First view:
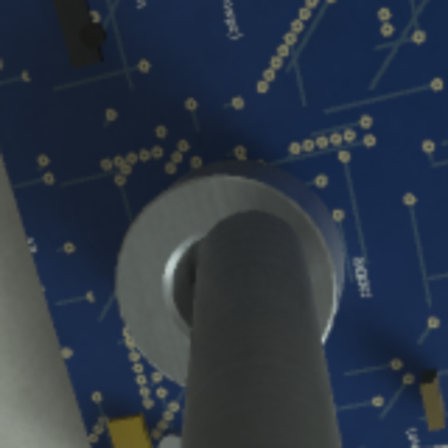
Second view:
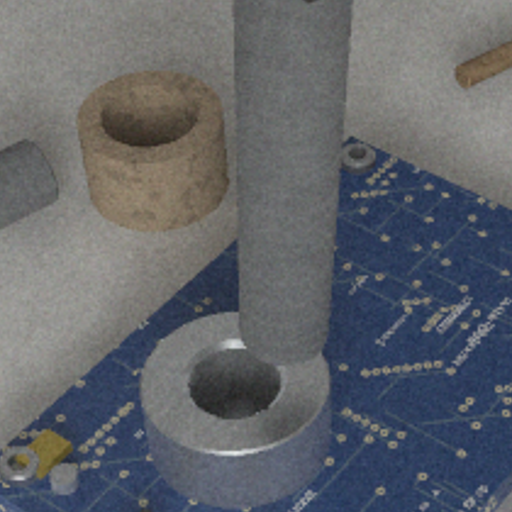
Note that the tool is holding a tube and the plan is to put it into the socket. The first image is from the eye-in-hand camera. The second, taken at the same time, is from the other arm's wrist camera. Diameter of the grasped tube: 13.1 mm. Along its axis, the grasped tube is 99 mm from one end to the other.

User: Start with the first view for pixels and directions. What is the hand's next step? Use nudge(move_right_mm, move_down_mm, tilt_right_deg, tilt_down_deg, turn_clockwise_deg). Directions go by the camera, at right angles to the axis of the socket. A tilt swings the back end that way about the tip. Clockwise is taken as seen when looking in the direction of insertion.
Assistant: nudge(-5.3, 6.1, -9, -3, 0)
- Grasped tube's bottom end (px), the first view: [252, 265]
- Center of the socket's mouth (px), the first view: [224, 290]
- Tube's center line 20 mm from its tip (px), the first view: [254, 319]
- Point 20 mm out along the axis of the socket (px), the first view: [195, 332]
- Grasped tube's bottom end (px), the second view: [284, 328]
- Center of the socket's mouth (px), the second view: [234, 378]
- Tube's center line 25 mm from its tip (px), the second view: [287, 222]
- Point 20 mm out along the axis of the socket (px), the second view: [225, 286]
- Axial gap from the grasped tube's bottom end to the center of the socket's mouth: 11.3 mm
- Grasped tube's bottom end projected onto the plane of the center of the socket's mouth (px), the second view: [286, 379]
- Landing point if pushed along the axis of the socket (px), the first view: [264, 245]
